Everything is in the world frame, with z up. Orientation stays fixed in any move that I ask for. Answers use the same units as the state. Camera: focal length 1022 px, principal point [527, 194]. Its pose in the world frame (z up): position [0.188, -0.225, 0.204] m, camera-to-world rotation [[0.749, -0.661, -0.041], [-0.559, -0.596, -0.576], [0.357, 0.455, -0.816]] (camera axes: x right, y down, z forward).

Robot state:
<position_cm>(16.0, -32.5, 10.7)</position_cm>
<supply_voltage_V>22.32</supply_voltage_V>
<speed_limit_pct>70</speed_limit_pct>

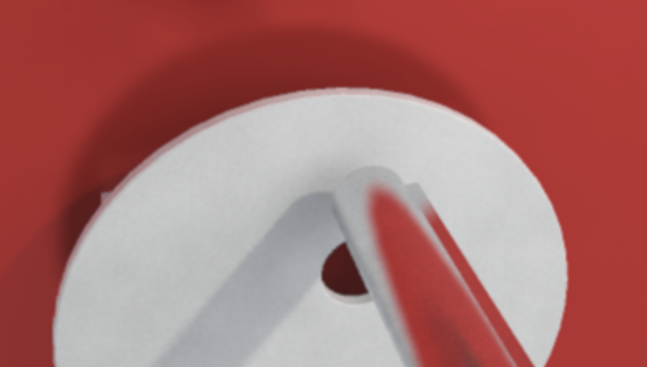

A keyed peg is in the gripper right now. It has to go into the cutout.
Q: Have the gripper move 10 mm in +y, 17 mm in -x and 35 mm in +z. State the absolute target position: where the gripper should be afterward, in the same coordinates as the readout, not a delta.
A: (14.3, -31.5, 14.2)

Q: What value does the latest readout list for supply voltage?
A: 22.32 V
